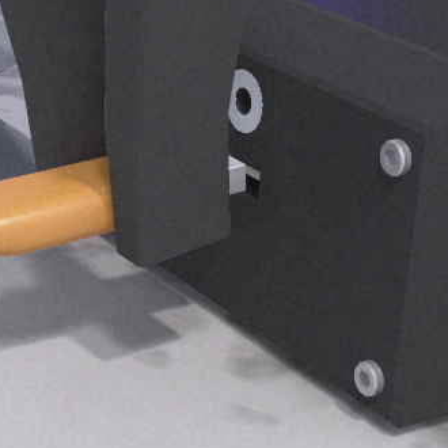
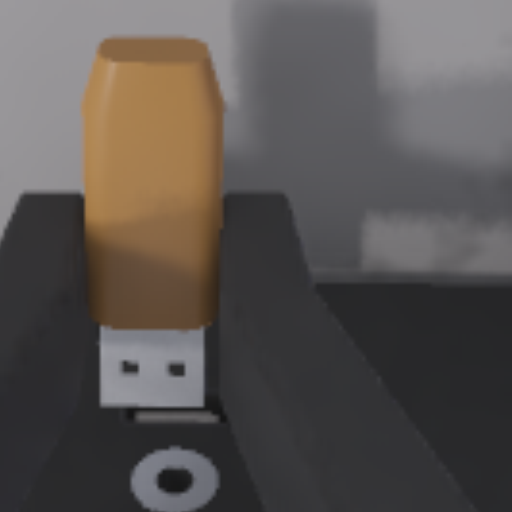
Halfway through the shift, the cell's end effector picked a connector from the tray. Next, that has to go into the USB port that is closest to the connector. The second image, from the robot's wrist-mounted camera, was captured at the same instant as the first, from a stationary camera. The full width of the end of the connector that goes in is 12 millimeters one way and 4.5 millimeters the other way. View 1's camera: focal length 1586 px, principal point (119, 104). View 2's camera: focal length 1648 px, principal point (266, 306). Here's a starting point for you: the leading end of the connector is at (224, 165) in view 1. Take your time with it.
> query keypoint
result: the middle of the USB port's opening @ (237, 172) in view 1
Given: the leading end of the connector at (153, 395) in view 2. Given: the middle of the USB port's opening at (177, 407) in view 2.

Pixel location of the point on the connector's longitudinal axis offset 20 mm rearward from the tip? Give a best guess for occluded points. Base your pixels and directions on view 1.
(111, 192)
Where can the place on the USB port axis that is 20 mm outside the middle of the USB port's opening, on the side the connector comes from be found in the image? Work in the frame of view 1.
(128, 188)
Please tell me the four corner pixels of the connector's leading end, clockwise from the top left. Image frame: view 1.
(203, 139), (246, 163), (246, 191), (203, 166)
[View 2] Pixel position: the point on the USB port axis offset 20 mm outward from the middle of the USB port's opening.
(176, 278)
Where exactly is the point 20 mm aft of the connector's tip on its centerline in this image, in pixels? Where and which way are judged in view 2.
(153, 251)
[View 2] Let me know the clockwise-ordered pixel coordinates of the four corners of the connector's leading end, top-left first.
(102, 382), (205, 384), (204, 408), (100, 406)
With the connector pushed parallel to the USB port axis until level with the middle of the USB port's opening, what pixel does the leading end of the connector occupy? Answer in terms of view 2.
(153, 423)
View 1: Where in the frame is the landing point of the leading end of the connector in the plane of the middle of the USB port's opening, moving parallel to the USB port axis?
(248, 161)
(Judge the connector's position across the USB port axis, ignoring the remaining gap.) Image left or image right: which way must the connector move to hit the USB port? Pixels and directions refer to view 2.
Image right
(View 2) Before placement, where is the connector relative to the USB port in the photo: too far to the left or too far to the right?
It's too far to the left.
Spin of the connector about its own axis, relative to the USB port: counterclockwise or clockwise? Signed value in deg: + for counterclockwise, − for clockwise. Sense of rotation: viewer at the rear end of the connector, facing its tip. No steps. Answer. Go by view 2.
0
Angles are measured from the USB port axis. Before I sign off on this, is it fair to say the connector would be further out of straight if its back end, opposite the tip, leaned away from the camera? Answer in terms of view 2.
Yes
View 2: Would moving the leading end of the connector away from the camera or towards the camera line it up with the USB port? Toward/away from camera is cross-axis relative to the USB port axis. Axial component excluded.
Away
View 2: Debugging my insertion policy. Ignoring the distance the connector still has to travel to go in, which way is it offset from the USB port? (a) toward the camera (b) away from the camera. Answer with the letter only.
a
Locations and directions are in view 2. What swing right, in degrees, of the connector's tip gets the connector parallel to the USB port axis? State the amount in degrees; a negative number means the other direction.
1
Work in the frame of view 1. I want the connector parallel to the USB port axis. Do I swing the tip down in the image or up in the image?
Down
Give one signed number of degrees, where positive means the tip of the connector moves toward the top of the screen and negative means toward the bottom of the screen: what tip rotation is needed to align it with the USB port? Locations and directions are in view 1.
-5
